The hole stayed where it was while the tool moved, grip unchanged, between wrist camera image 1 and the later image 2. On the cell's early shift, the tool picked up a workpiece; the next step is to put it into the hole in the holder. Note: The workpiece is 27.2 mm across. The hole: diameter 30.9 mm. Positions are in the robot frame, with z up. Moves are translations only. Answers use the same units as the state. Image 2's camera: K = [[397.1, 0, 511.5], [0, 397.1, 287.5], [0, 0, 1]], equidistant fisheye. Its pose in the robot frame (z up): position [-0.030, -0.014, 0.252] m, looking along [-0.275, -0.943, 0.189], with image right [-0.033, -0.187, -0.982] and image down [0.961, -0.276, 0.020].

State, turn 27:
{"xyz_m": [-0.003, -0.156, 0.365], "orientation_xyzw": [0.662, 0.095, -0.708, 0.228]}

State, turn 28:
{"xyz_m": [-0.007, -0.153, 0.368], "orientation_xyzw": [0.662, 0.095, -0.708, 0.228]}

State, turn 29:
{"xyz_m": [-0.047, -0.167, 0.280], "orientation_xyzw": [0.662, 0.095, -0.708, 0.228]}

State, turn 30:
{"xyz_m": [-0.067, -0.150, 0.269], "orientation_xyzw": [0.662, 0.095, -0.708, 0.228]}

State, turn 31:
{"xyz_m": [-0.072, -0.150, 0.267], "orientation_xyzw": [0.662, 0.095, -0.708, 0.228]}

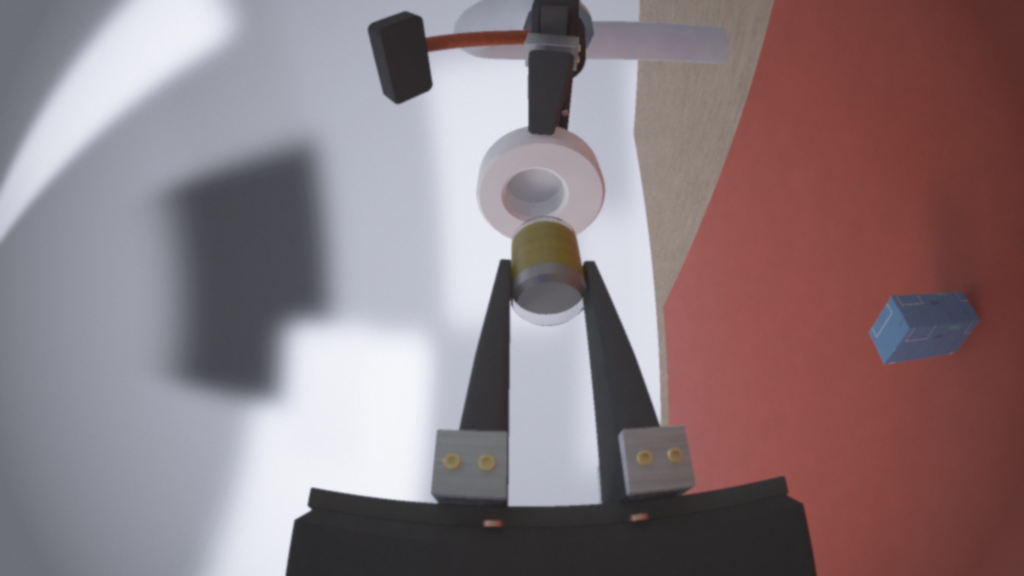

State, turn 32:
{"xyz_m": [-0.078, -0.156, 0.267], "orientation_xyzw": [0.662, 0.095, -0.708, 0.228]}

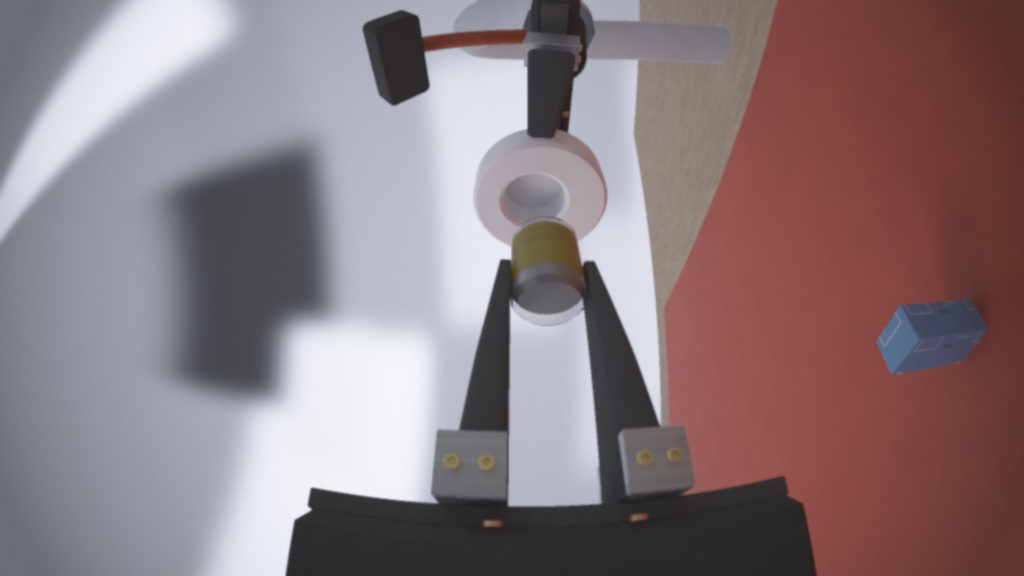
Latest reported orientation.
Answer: [0.662, 0.095, -0.708, 0.228]

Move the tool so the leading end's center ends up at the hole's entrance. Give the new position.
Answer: [-0.108, -0.177, 0.274]

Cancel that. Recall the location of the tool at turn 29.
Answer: [-0.047, -0.167, 0.280]
